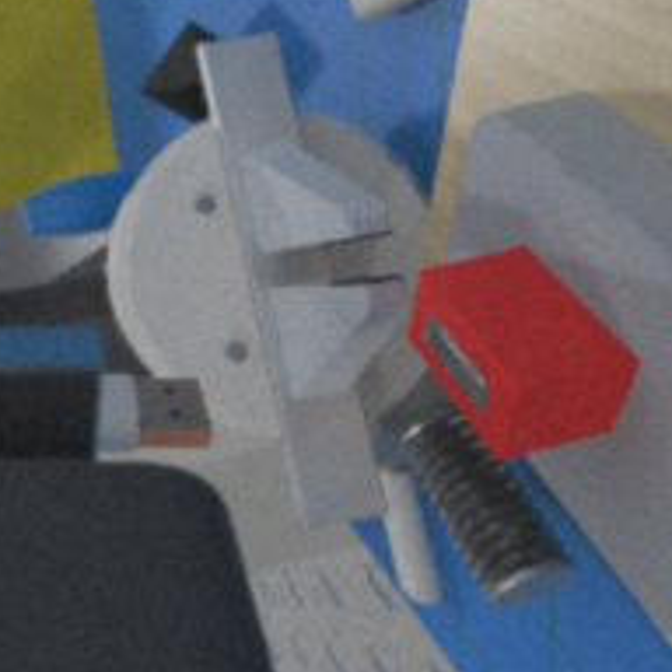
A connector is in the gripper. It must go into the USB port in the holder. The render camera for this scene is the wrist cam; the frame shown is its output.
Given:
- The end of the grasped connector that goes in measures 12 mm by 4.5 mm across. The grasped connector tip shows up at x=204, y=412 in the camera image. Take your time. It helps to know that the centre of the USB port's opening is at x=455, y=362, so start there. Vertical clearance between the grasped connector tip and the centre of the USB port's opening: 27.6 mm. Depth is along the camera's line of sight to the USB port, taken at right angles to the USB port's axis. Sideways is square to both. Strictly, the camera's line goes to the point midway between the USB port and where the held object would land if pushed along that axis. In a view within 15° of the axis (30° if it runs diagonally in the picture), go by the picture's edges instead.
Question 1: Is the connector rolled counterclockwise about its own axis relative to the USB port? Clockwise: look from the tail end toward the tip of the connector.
yes
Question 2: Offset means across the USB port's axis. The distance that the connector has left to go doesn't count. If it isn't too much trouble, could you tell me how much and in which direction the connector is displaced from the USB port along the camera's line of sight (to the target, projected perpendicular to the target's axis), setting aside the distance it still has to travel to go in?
35.3 mm away from the camera
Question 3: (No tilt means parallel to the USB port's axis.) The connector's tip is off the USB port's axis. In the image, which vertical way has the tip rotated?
Down
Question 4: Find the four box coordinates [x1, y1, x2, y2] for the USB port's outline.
[427, 317, 487, 409]
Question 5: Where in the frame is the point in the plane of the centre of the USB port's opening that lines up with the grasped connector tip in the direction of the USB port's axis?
x=356, y=375
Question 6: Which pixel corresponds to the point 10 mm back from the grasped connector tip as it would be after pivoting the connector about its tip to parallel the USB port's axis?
x=148, y=426
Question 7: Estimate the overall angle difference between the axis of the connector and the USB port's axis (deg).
13
